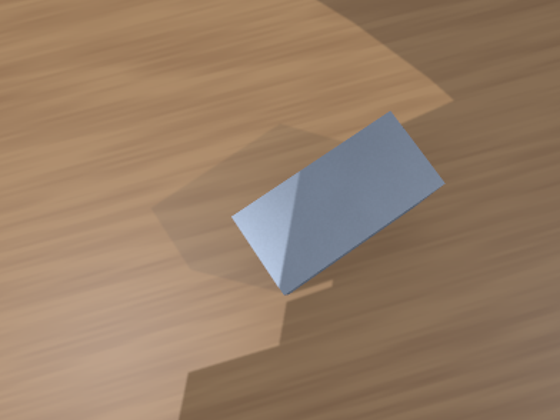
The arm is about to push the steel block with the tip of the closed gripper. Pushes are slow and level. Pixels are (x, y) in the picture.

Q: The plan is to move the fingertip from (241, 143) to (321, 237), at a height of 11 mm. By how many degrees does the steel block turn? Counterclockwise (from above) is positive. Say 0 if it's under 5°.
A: 43
